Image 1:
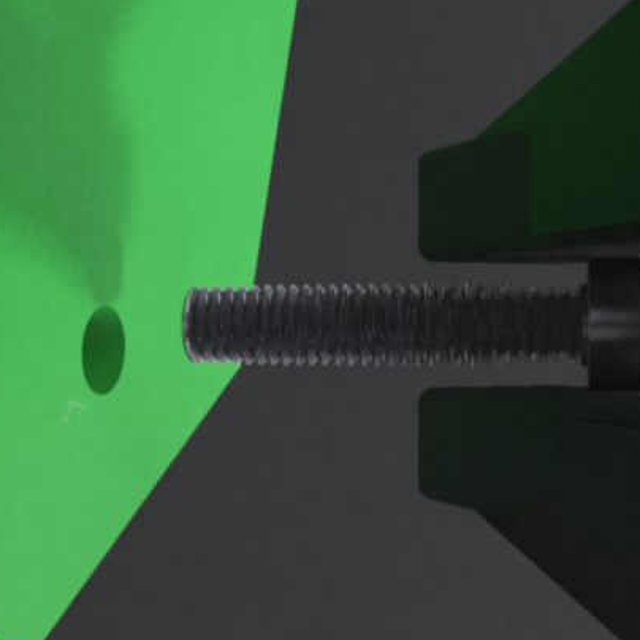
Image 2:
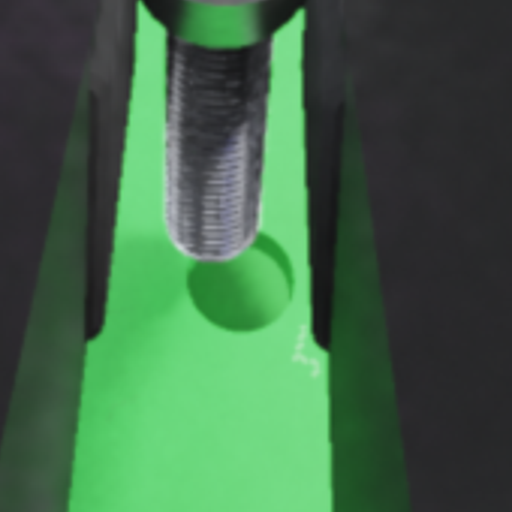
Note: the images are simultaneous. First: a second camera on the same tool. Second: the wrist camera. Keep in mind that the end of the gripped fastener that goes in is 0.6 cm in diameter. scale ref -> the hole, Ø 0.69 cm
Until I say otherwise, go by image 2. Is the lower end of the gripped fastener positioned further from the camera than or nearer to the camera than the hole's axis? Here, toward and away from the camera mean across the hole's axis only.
Further

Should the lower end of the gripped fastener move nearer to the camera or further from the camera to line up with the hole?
Nearer

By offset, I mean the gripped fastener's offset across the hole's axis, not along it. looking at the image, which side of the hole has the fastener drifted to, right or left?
left

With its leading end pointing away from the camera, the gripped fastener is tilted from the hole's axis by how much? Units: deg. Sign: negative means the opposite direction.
-8

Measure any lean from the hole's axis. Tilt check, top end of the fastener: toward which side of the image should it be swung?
Right

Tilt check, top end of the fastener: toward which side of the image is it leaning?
Left
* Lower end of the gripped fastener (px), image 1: (191, 324)
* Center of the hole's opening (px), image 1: (104, 350)
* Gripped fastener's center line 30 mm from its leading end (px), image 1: (611, 324)
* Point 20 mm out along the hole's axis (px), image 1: (356, 364)
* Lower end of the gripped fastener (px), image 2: (212, 220)
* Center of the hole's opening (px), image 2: (240, 279)
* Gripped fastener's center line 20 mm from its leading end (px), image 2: (218, 53)
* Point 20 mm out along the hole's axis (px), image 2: (263, 176)
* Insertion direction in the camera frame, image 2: [-0.04, 0.46, 0.89]
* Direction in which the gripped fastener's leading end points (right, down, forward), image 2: [-0.01, 0.59, 0.81]
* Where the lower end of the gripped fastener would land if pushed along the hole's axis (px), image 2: (206, 251)
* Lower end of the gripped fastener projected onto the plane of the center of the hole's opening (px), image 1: (115, 321)

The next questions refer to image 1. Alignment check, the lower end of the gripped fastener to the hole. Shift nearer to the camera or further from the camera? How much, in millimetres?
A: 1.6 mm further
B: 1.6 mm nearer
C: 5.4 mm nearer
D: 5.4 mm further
B

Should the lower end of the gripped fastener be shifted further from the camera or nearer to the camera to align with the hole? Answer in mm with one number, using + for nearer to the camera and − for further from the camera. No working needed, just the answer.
1.6
